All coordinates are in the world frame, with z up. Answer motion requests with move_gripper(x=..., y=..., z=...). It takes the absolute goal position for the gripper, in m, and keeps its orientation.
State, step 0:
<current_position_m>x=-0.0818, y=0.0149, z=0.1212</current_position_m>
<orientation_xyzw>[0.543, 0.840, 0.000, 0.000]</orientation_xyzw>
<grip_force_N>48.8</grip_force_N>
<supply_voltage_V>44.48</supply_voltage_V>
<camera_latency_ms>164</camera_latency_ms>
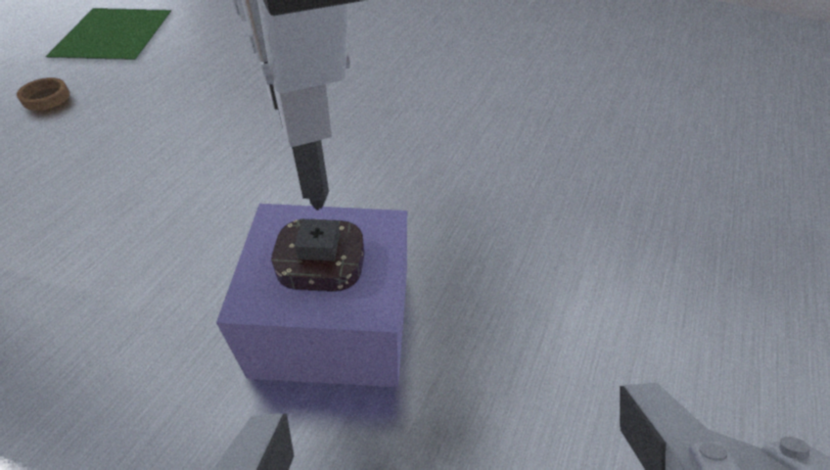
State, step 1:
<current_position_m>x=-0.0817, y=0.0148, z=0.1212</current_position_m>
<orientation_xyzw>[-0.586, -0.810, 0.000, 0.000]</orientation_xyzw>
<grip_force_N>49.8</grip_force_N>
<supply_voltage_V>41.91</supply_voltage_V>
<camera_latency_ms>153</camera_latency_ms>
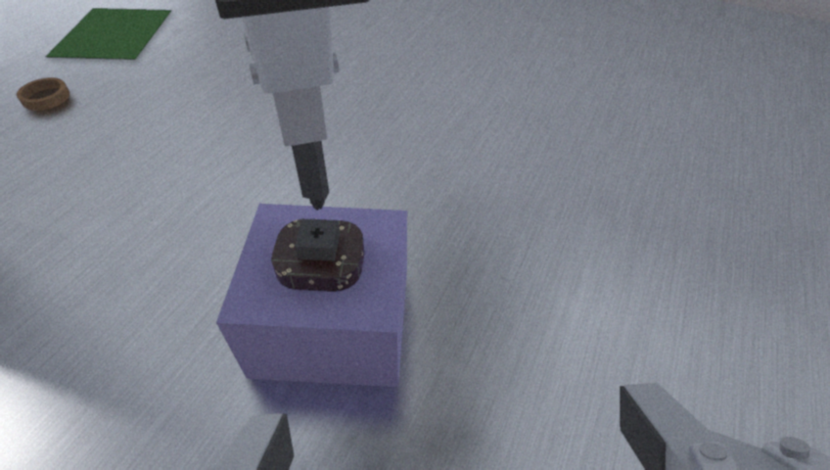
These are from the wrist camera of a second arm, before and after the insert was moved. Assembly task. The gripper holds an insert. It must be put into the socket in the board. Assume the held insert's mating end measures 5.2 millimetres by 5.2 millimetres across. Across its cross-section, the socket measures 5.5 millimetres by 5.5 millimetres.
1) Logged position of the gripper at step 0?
x=-0.0818, y=0.0149, z=0.1212
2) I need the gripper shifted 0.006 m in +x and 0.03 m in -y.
move_gripper(x=-0.0757, y=-0.0152, z=0.1212)
